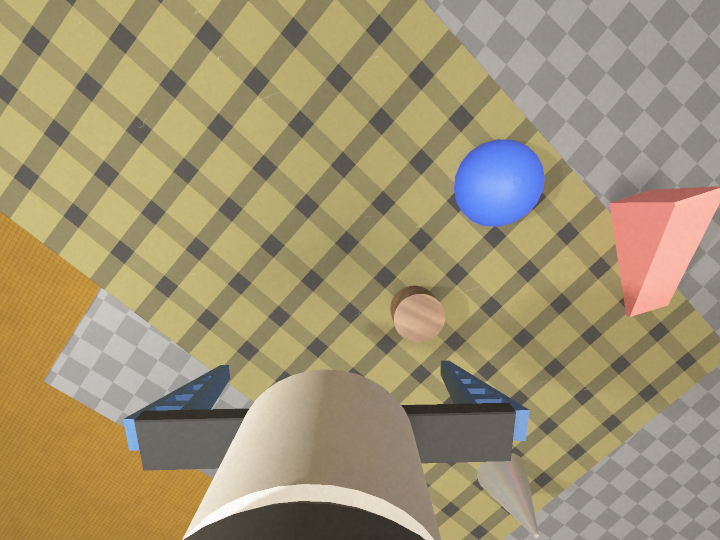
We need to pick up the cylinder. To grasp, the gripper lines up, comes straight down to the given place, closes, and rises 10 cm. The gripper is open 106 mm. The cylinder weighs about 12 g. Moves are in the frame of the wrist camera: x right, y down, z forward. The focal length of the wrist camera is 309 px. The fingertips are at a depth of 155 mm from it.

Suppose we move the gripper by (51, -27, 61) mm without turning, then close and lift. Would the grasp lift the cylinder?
Yes
